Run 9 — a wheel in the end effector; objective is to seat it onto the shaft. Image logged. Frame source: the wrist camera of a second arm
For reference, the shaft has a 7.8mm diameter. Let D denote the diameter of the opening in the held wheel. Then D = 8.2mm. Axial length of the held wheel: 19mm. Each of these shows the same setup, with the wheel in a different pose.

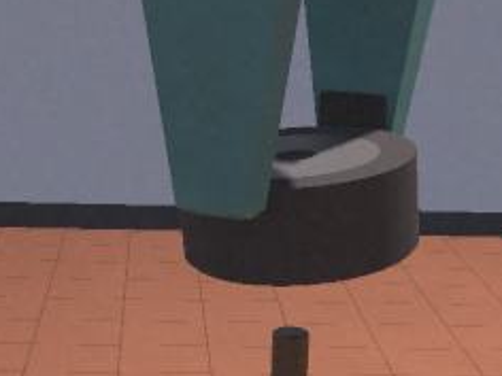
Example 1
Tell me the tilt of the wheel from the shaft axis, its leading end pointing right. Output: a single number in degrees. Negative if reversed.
6
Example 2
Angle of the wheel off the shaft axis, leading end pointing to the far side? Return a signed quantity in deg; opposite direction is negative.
5
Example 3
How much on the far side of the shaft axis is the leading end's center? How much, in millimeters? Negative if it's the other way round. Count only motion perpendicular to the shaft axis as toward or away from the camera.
-4
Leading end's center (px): [301, 247]
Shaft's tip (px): [291, 330]

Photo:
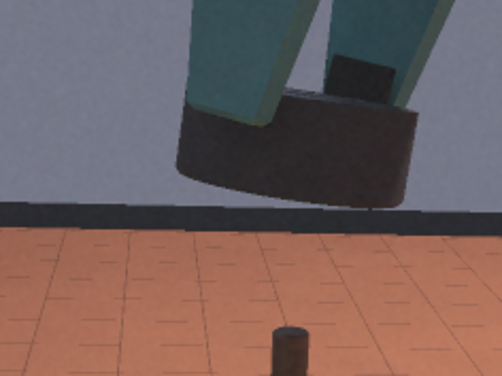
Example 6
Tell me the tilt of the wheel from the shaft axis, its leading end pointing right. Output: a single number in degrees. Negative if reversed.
-6
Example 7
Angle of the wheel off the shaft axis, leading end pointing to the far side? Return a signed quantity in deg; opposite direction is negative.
-4
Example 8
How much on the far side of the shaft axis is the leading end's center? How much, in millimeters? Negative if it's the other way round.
5
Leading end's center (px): [288, 187]
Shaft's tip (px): [291, 330]

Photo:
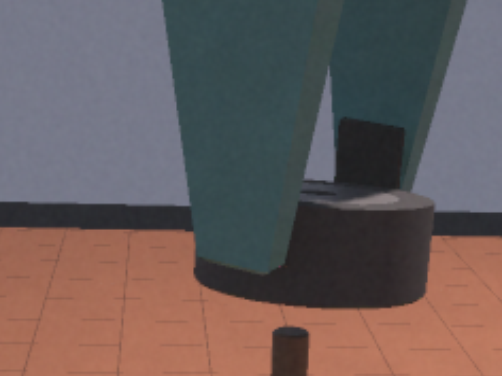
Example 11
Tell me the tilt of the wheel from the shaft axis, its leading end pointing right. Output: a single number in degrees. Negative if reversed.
-2
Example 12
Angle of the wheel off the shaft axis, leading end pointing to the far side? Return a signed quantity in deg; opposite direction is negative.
-4
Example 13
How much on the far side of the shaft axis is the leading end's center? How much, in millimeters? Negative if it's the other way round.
-3
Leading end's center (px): [309, 285]
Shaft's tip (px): [291, 330]

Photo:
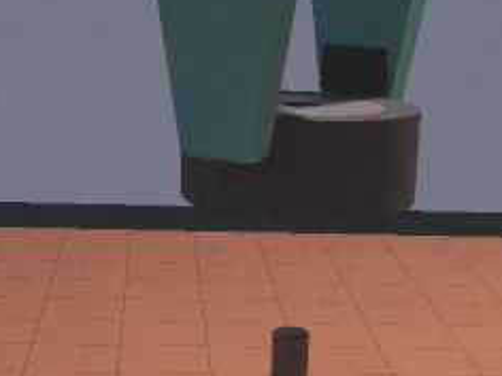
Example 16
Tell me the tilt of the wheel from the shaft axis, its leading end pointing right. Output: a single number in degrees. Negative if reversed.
0
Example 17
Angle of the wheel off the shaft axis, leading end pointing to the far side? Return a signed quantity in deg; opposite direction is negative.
0
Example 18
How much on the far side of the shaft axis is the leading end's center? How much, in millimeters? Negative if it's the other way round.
0
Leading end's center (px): [297, 199]
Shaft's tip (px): [291, 330]

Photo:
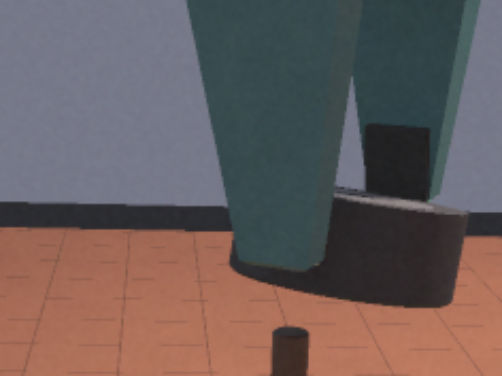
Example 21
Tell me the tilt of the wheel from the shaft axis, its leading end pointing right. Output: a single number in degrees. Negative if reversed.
-7
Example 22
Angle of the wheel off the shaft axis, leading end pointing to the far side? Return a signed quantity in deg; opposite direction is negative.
-7
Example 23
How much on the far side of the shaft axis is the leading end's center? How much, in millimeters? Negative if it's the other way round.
5
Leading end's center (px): [339, 284]
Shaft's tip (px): [291, 330]

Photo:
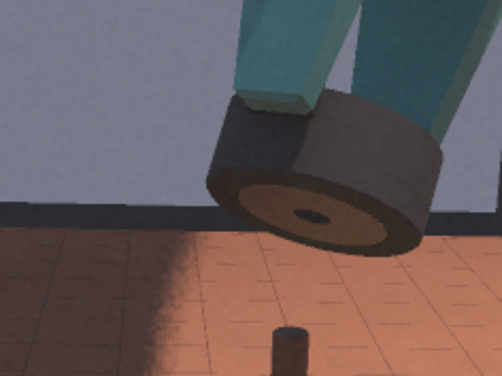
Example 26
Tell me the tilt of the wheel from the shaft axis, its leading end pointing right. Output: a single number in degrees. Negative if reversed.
-13
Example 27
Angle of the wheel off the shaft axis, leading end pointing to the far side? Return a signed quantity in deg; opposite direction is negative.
-29
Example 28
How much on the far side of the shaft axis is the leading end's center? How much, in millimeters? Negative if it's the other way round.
11
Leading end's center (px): [311, 216]
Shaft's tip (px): [291, 330]

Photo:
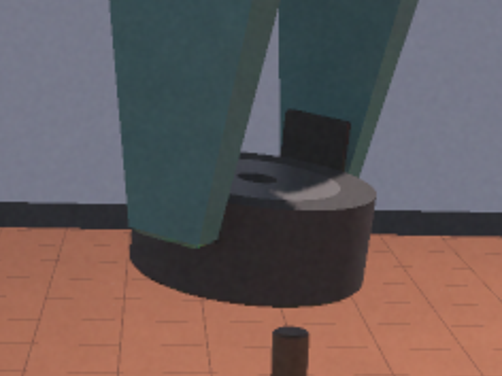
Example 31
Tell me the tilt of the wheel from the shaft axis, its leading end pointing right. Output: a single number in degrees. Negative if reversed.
-5
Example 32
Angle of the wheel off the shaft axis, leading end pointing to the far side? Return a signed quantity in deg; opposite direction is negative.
3
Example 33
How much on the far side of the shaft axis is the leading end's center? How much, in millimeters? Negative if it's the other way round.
-5
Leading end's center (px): [246, 270]
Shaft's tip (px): [291, 330]

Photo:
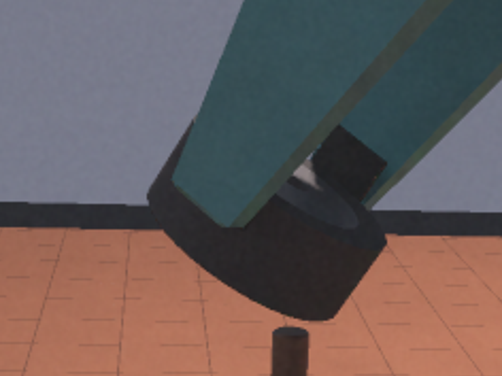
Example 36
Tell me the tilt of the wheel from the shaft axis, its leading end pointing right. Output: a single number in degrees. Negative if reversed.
-31
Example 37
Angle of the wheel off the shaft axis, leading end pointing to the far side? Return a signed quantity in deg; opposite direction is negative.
7
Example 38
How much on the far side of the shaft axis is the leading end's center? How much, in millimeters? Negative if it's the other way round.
7
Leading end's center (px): [242, 253]
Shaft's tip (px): [291, 330]
